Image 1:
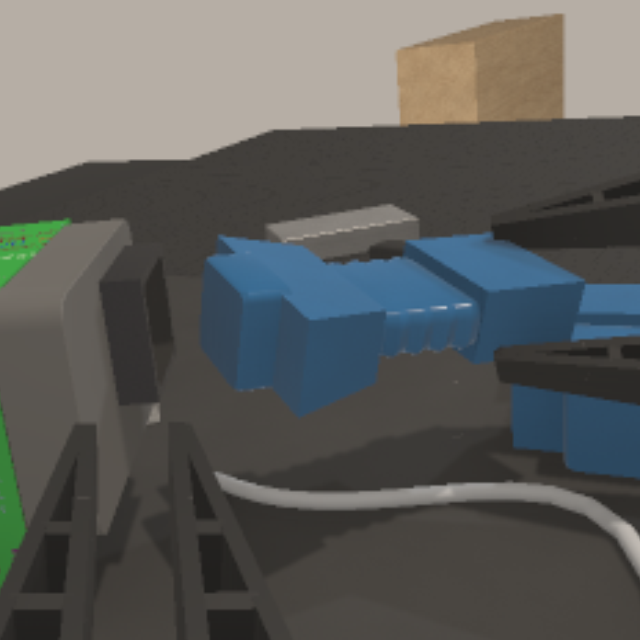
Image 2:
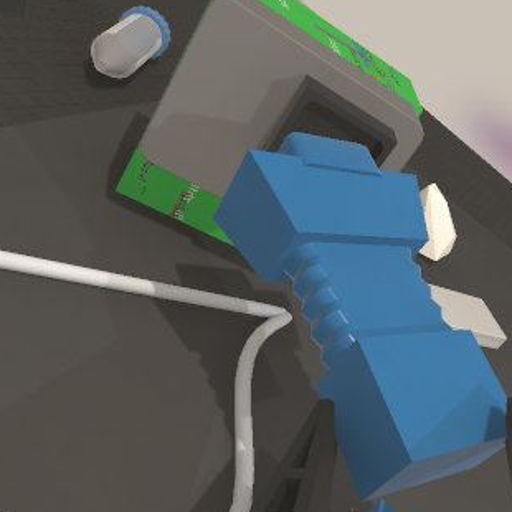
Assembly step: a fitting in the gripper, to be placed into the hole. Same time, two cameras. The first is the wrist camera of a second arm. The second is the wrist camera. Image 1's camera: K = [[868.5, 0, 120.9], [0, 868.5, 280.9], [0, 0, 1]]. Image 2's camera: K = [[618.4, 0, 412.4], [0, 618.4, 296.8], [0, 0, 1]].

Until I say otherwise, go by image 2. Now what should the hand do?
Tilt the fitting's rear end 18° to the left and 22° toward the viewer, pivoting on its tip. Roll it 7° clockwise, as seen from its rear end. Move the fitting 5.4 mm to the right and 3.7 mm away from the viewer. Then slide it straight in.

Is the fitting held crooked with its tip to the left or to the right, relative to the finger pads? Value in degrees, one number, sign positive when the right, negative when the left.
-24
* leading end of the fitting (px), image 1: (219, 322)
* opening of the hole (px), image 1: (160, 319)
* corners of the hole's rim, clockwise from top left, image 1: (161, 253), (174, 347), (159, 390), (143, 285)
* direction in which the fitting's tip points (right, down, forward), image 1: [-0.96, 0.09, -0.26]
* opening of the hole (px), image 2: (325, 157)
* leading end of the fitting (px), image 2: (309, 171)
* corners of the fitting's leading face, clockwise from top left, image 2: (289, 130), (366, 145), (326, 204), (252, 197)
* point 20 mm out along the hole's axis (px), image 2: (327, 186)
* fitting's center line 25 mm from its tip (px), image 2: (338, 233)
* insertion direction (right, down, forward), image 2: [-0.14, -0.61, 0.78]
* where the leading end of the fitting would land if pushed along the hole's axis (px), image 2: (308, 147)
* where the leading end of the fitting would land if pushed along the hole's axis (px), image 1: (156, 327)
